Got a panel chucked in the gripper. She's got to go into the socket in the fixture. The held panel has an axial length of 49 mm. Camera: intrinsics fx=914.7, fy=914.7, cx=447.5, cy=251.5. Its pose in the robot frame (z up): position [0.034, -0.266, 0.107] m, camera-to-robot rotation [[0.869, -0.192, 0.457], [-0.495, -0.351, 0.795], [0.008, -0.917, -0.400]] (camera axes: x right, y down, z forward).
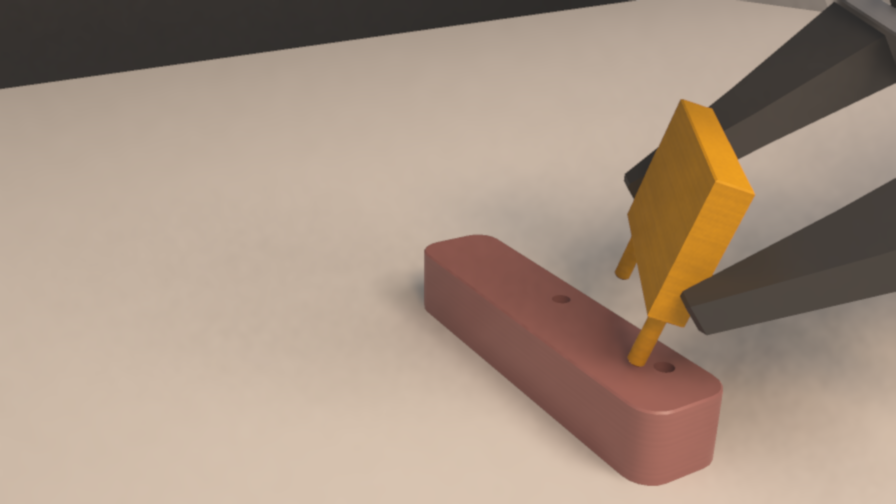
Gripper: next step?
Tilt the panel's tail end 18° to the left and 2° away from the viewer, pivoting on its lower end. Roll it 34° anticlockwise, as seen from its tail end. Move the panel 4.1 mm to the left and 4.5 mm toward the viewer. Then push it straight in.
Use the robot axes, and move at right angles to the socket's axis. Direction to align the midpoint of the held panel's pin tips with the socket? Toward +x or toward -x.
-x
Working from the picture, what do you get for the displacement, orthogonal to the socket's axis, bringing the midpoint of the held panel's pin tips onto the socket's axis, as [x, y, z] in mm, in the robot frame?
[-6.0, -0.6, 0.0]
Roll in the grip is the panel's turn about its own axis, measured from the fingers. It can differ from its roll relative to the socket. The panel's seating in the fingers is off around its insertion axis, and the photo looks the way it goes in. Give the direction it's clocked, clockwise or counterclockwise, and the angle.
clockwise, 8°
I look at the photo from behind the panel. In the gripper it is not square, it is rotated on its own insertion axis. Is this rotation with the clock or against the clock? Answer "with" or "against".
with
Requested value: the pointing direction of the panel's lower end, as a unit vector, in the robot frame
[-0.20, 0.23, -0.95]
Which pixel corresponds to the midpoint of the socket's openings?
(609, 330)
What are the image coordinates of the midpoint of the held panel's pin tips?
(627, 316)
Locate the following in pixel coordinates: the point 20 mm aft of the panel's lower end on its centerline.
(660, 249)
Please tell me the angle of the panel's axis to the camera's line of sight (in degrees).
62°
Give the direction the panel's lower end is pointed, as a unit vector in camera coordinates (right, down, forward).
[-0.30, 0.83, 0.47]
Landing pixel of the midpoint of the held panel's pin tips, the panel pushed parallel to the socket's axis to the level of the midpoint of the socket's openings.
(626, 324)
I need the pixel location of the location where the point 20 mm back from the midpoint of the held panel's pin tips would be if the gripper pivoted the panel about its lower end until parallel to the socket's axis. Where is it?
(634, 241)
